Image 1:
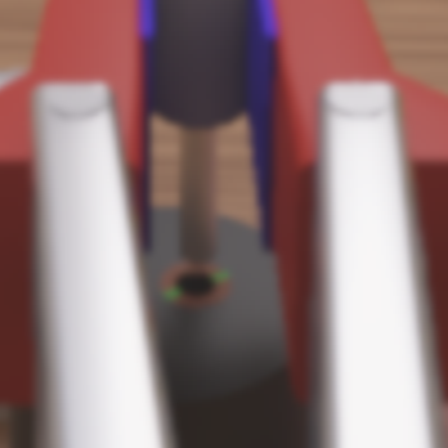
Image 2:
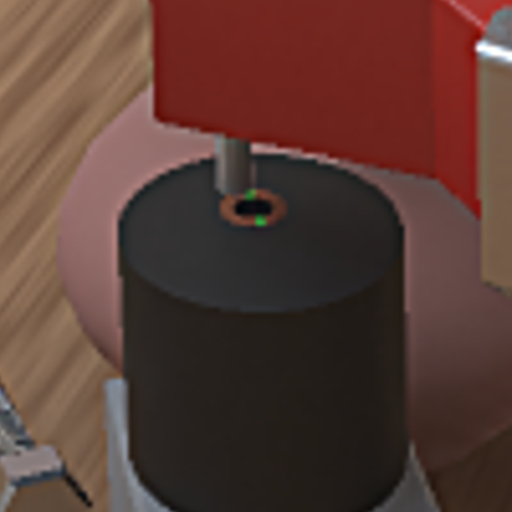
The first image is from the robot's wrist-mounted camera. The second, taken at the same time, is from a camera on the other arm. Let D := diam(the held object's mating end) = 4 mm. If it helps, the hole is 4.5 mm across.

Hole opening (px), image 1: x=195, y=284
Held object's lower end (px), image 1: x=197, y=258
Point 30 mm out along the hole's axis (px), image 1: x=198, y=21
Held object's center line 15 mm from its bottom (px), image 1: x=198, y=129
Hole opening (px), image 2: x=253, y=208
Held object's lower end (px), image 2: x=235, y=191
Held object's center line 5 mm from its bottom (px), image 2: x=233, y=151
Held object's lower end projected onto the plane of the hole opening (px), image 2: x=235, y=203
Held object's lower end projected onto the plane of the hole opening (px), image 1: x=197, y=271

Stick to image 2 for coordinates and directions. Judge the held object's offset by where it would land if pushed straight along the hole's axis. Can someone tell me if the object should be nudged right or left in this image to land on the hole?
It should be nudged right.

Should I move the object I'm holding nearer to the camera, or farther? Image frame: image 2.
I should move it nearer.

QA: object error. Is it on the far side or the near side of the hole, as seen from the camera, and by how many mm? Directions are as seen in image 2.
Far side, 0.9 mm
